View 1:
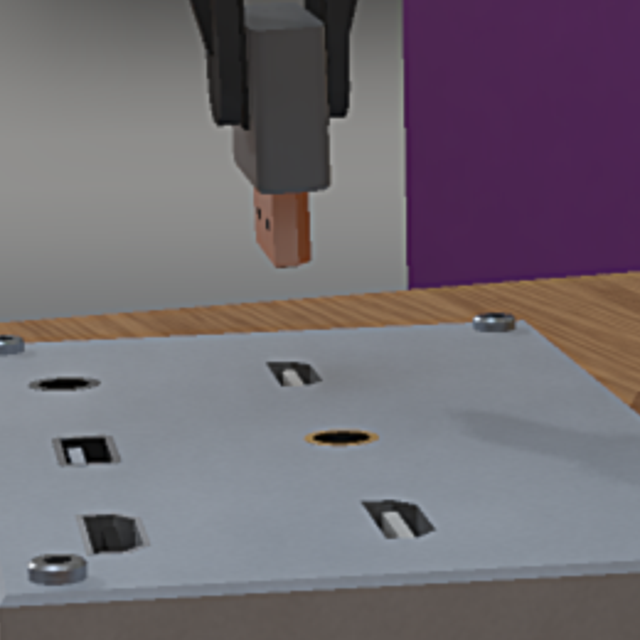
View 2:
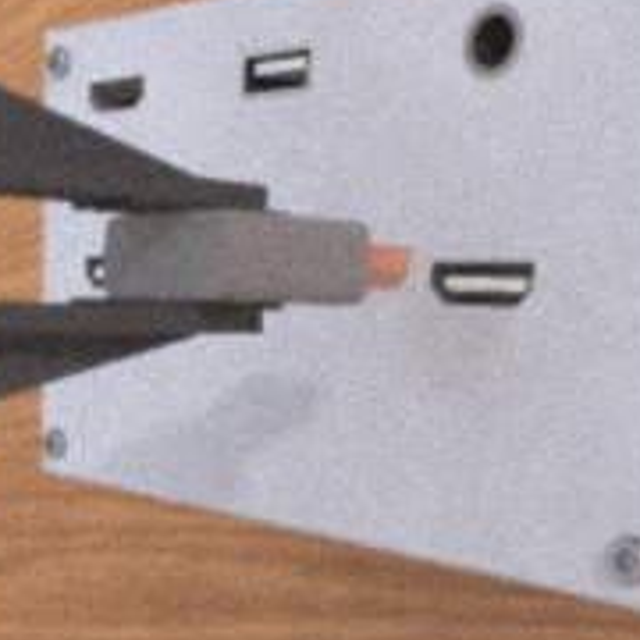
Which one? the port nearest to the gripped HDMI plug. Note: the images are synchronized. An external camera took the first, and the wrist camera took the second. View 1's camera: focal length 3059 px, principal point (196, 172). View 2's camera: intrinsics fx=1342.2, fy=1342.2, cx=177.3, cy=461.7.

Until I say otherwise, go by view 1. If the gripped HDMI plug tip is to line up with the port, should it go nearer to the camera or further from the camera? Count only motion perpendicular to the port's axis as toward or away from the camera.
further
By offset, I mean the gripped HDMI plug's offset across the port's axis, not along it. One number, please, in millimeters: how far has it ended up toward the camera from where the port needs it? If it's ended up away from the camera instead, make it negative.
+4.2 mm
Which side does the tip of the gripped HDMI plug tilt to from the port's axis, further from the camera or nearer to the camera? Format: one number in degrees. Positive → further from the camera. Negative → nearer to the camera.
4
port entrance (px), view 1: (294, 373)
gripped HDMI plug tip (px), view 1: (284, 254)
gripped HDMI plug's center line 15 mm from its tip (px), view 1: (279, 124)
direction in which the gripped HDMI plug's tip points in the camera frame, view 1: [0.05, 0.98, 0.19]
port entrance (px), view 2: (480, 283)
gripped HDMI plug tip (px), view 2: (366, 269)
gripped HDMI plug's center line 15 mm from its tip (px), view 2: (259, 262)
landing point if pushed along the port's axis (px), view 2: (452, 271)
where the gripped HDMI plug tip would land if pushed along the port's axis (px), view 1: (287, 380)
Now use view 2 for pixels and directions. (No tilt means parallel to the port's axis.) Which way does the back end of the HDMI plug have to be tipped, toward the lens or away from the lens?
Toward the lens
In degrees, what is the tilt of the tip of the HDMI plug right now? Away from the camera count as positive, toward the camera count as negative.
-3°
